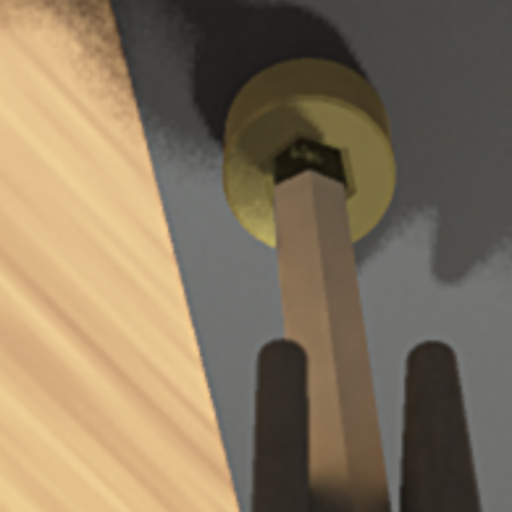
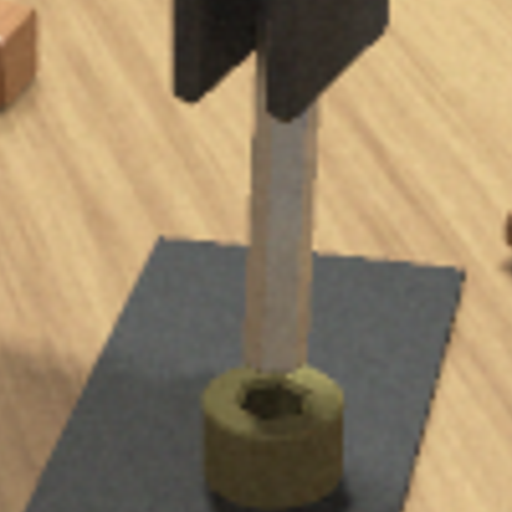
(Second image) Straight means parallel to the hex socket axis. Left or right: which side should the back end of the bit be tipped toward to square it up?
Left
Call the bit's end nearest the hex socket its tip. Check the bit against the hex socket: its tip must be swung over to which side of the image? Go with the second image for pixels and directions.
Right
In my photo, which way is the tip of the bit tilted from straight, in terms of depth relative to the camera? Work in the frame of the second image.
Toward the camera
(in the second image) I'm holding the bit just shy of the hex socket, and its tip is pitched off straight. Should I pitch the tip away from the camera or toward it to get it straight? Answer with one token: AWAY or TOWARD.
AWAY
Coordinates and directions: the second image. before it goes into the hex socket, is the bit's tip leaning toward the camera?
yes
